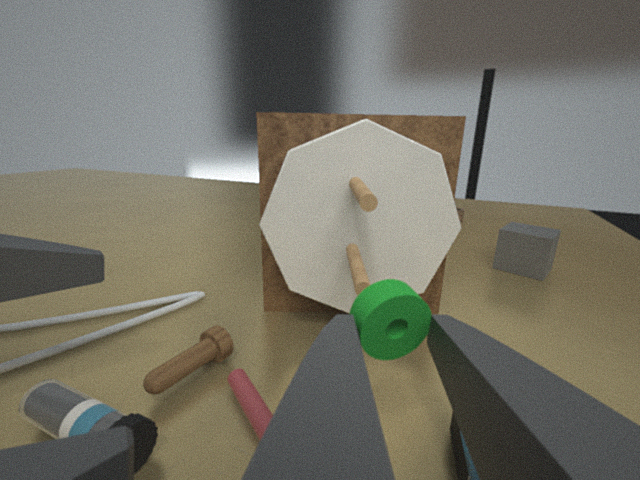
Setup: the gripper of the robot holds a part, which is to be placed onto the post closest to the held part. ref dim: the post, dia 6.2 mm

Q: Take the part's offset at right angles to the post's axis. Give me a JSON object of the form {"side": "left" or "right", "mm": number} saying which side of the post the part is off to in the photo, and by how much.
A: {"side": "right", "mm": 4}

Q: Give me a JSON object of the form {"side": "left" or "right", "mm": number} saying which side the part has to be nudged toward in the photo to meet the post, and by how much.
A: {"side": "left", "mm": 4}
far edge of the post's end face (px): [365, 296]

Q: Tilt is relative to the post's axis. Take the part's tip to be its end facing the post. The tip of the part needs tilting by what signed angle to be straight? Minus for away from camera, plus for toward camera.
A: -10°

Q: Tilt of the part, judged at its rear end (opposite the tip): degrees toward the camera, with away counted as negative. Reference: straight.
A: -10°

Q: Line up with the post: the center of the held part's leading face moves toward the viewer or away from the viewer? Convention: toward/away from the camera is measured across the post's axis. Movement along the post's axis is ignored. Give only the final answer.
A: toward

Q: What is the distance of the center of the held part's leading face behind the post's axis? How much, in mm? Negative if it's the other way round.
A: 2
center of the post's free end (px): [363, 289]
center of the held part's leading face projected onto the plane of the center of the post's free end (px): [375, 290]

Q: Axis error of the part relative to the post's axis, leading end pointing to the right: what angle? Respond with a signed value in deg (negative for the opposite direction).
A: -13
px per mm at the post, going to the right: 2.7
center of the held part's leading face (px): [382, 310]
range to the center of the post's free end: 12.8 cm
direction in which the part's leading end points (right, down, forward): [-0.26, -0.38, 0.89]
